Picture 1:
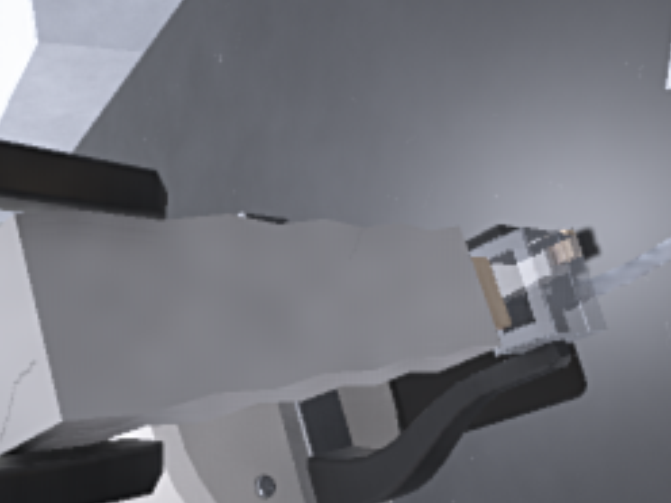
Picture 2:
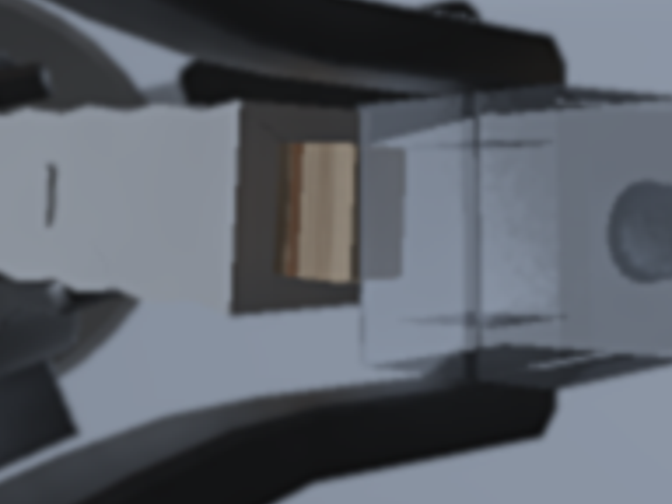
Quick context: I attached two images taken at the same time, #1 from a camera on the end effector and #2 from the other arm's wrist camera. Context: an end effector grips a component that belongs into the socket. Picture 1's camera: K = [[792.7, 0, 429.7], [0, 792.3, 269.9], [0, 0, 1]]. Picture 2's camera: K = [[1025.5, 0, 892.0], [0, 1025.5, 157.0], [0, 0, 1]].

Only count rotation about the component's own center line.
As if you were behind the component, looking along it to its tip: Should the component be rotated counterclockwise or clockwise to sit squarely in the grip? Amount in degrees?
clockwise, 19°
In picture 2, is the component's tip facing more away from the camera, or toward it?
toward
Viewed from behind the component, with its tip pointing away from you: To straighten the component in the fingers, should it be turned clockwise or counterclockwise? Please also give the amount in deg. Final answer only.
clockwise, 19°
